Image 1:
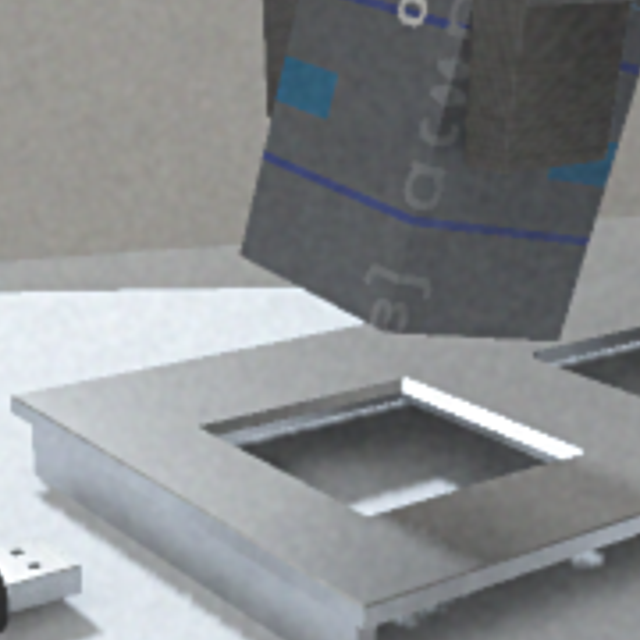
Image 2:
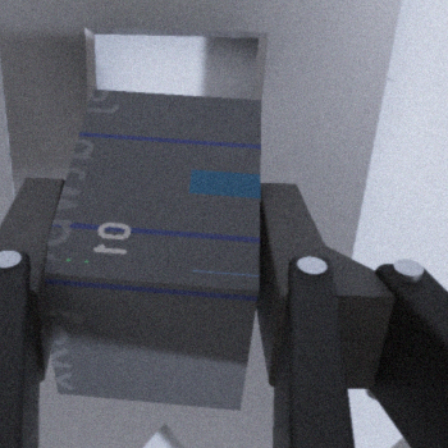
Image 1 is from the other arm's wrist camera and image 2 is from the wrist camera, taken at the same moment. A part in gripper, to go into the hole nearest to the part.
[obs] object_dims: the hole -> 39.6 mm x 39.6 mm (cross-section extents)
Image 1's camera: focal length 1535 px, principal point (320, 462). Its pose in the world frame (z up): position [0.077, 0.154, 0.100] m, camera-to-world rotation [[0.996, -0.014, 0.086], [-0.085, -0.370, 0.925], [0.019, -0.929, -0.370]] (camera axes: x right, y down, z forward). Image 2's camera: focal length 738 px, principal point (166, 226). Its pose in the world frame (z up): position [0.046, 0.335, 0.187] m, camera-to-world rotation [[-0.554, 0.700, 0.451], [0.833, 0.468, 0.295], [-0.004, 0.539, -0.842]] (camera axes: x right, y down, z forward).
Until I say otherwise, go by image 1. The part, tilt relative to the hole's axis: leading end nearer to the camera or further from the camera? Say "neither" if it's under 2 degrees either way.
Nearer
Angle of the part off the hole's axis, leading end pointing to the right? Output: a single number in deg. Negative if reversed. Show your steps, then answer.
Leading end at (398, 298)
30 mm back along its center line: (450, 104)
If it were straight, that would be at (406, 99)
The difference has a component of 44.6 px to the right
At about 6.84 px/mm, that's 44.6 / 6.84 = 6.5 mm
Its rear end leans asin(6.5 / 30) = 13° that way, so its leading end points to the left
=> -13
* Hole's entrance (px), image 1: (387, 438)
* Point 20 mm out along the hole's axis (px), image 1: (392, 316)
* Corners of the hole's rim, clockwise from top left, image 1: (213, 427), (403, 382), (566, 450), (369, 508)
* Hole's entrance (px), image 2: (174, 114)
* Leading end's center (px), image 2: (175, 159)
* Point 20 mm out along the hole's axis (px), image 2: (174, 150)
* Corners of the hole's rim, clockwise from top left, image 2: (93, 36), (259, 40), (246, 184), (98, 181)
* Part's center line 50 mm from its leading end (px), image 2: (149, 335)
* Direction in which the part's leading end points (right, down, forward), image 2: [0.10, -0.70, 0.71]
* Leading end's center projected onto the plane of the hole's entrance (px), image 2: (174, 118)
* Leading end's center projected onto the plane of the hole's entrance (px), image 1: (392, 437)
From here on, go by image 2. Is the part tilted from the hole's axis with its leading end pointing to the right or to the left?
Right
